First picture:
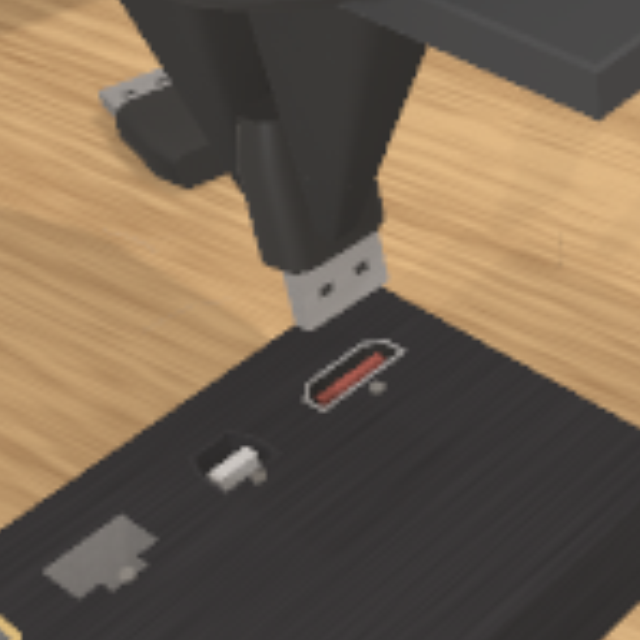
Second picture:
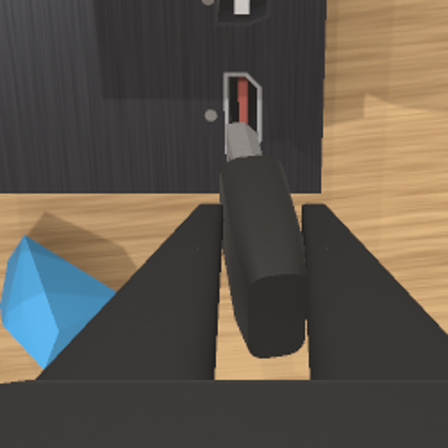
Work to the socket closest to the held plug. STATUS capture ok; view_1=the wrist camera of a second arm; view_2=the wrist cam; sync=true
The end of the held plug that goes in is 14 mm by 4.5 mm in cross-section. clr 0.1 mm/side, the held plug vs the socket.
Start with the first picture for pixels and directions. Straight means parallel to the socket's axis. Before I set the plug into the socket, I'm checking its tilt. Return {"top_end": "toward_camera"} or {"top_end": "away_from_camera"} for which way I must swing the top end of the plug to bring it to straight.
{"top_end": "toward_camera"}

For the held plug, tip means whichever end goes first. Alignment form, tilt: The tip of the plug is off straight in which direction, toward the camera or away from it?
The tip is off straight by 9° toward the camera.

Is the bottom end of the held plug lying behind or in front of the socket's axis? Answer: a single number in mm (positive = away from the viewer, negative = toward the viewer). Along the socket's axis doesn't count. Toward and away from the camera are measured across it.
0.0

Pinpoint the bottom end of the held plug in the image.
(338, 302)

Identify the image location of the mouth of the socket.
(349, 372)

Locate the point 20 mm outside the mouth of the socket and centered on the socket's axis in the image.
(331, 254)

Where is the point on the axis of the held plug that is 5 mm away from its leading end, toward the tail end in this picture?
(331, 269)

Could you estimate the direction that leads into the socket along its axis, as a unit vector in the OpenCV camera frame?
[0.03, 0.76, 0.65]

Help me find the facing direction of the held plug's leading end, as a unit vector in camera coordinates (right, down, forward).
[0.13, 0.84, 0.53]

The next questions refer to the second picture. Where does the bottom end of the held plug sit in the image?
(241, 159)

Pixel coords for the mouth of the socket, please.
(242, 114)

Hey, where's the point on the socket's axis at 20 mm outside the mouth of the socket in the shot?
(239, 194)

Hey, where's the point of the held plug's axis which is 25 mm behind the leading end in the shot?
(270, 290)

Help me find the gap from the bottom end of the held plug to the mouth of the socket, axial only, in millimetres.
12.1 mm

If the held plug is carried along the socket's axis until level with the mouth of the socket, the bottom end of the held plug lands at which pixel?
(242, 114)

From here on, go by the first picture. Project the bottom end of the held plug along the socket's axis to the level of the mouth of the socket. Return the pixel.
(349, 372)

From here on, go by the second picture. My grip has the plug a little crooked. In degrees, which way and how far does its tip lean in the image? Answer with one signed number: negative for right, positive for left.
10°

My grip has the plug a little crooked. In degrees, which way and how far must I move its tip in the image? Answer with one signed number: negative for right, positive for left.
-10°
